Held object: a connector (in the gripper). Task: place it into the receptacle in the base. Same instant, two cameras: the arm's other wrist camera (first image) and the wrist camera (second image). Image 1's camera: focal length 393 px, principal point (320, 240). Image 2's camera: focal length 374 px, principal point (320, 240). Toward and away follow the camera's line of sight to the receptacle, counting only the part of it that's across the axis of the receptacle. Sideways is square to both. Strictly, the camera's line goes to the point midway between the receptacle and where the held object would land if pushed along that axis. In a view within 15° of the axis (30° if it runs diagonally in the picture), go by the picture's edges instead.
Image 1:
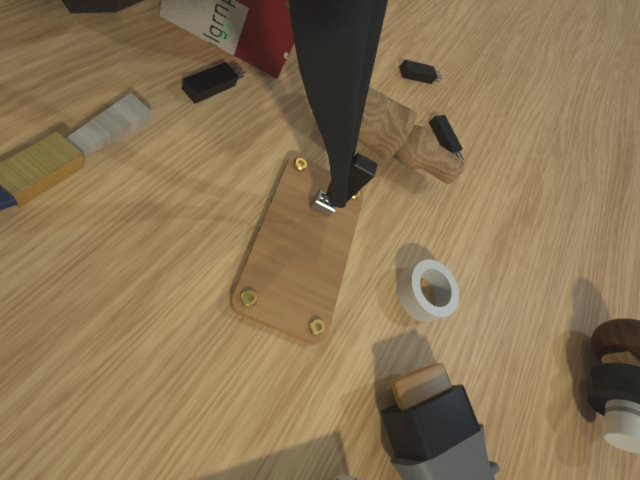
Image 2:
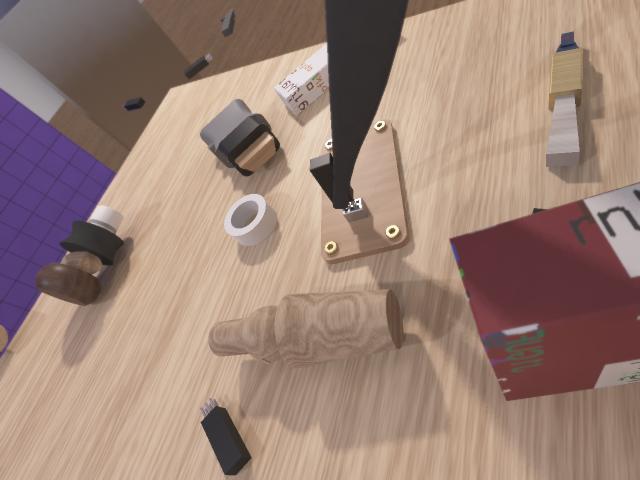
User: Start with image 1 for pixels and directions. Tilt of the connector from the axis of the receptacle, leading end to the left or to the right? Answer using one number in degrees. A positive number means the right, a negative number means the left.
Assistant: 0.0
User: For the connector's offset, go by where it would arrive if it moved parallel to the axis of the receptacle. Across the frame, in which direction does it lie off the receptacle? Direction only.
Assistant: right
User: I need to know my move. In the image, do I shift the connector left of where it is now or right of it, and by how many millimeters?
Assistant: Left of it, 1.0 mm
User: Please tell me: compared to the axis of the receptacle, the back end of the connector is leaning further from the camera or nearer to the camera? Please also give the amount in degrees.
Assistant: nearer, 1.1 degrees
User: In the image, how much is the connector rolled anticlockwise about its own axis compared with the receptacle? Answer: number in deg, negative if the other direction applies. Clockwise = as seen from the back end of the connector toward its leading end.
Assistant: 0.0
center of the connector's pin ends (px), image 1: (330, 200)
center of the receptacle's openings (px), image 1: (327, 199)
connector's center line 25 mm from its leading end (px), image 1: (360, 170)
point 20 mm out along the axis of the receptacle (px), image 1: (351, 175)
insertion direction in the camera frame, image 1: [-0.43, 0.37, 0.83]
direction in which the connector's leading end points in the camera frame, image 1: [-0.42, 0.36, 0.84]
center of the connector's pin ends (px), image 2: (349, 206)
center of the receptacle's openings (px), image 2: (352, 205)
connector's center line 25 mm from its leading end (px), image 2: (324, 168)
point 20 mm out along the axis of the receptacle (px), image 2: (332, 177)
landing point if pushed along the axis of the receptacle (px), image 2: (349, 206)
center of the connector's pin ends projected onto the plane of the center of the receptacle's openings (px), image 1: (330, 200)
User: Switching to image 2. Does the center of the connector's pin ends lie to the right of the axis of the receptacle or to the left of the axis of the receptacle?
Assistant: left
